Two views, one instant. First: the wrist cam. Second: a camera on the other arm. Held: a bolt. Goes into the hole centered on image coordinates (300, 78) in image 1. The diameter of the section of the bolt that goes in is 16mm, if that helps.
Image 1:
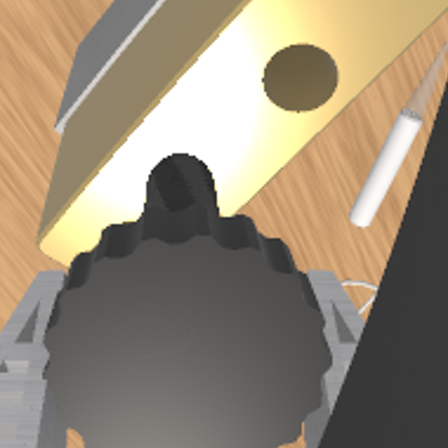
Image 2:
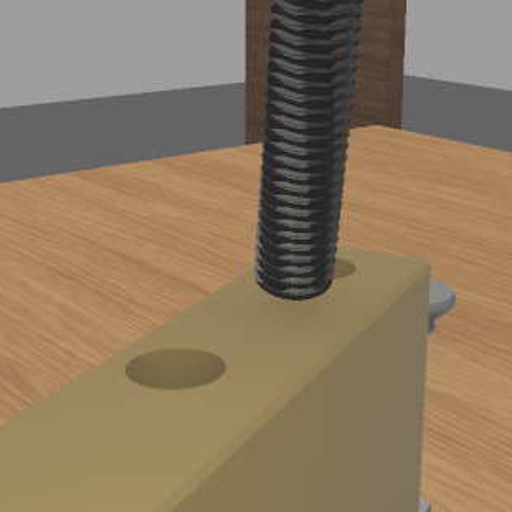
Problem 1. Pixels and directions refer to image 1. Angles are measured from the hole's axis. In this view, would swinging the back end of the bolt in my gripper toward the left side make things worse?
No
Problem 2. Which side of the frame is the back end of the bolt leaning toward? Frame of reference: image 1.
Right
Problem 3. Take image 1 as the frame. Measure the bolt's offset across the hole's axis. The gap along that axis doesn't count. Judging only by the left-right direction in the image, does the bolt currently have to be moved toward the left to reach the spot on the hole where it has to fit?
No
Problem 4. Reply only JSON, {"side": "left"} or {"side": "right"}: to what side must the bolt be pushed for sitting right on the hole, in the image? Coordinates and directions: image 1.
{"side": "right"}
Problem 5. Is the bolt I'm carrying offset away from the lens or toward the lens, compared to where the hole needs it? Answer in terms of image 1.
It's offset away from the lens.
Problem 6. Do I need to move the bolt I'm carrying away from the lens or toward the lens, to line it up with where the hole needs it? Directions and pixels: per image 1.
I need to move it toward the lens.
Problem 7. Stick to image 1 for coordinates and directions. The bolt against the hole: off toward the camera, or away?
away
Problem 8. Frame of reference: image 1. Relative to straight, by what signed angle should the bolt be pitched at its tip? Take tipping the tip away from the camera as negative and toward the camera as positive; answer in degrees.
+16.4°
